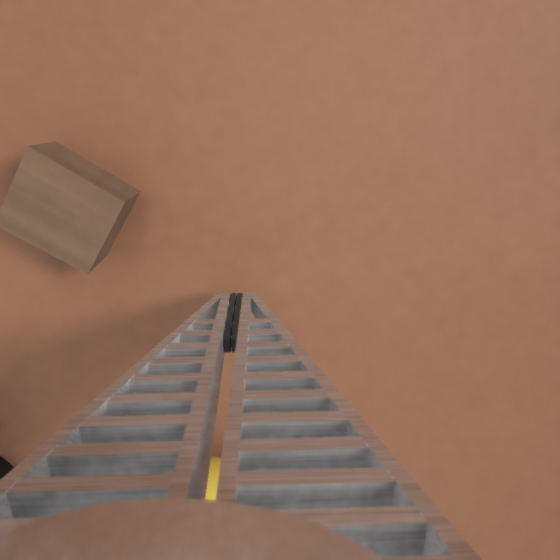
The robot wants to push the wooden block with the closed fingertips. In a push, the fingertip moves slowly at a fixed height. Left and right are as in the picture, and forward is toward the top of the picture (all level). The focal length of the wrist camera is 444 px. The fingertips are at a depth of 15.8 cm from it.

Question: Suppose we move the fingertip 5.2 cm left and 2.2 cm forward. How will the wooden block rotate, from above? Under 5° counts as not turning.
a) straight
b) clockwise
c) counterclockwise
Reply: b
